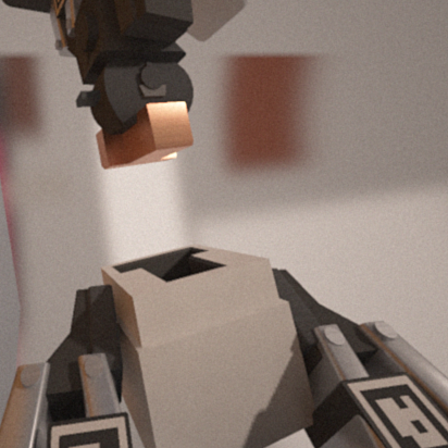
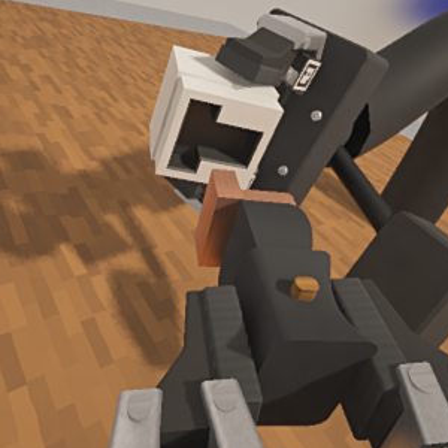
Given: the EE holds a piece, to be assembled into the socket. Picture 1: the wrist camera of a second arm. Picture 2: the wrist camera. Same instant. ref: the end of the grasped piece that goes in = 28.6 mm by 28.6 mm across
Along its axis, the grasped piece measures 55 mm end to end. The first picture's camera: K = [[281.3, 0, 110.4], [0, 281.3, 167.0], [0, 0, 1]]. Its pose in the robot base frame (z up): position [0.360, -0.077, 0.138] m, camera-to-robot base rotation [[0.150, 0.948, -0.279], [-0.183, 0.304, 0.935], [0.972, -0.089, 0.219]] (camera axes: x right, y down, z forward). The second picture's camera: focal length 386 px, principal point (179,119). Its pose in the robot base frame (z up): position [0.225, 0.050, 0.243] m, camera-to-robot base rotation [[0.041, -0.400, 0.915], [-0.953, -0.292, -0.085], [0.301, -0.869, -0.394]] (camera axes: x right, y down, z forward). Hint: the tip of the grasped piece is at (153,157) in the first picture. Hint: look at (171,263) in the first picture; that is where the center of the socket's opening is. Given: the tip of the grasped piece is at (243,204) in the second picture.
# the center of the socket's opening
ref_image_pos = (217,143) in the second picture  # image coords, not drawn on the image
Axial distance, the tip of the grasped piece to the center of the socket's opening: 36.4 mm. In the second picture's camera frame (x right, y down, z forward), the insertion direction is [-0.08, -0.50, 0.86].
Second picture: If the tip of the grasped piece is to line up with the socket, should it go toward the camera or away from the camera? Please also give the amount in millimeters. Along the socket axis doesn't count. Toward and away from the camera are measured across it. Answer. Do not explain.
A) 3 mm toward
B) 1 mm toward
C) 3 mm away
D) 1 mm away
B
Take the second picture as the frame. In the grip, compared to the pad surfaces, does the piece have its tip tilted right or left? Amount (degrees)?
Right, 1°
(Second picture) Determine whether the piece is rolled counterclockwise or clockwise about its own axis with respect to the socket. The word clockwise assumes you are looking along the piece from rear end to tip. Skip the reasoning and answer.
Counterclockwise
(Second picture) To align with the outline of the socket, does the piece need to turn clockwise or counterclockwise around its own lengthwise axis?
Clockwise
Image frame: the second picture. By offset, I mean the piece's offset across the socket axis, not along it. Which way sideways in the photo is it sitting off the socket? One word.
right
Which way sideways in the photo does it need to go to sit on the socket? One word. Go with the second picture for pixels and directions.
left
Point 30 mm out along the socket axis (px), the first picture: (153,176)
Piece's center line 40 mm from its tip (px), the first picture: (130,51)
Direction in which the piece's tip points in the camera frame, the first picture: [0.19, 0.97, -0.13]
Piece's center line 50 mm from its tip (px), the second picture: (293,361)
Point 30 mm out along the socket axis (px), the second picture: (232,191)
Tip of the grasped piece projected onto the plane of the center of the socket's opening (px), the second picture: (223,144)
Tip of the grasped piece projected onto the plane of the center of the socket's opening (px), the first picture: (175,264)
